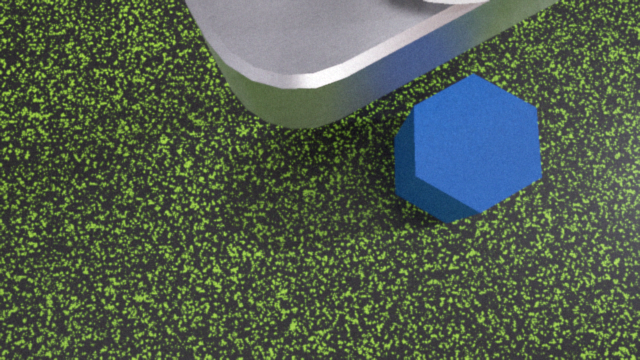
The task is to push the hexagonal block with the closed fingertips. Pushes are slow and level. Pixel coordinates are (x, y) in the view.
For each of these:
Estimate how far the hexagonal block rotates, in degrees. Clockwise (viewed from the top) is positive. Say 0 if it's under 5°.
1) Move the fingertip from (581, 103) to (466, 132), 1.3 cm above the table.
-36
